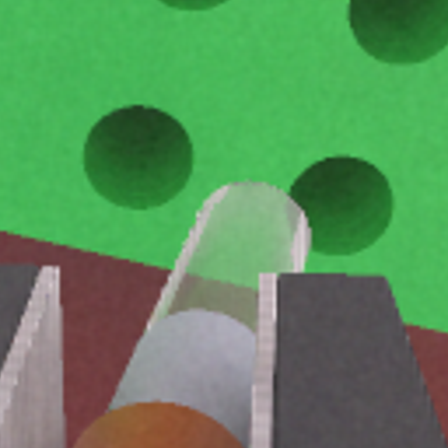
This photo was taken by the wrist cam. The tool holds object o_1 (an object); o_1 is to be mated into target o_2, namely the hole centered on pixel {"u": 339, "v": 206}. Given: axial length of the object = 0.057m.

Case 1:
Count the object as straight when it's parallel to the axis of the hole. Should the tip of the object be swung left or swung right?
It should be swung left.

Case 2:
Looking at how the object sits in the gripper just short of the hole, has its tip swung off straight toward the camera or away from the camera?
Its tip has swung 5° away from the camera.

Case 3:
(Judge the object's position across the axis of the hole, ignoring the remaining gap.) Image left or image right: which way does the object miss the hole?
Image left

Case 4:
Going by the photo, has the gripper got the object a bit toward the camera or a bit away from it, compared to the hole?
A bit toward the camera, 7 mm.

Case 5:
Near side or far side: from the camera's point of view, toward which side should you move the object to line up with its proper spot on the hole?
Far side

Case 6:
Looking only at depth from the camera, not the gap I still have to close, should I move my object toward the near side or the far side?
Toward the far side.
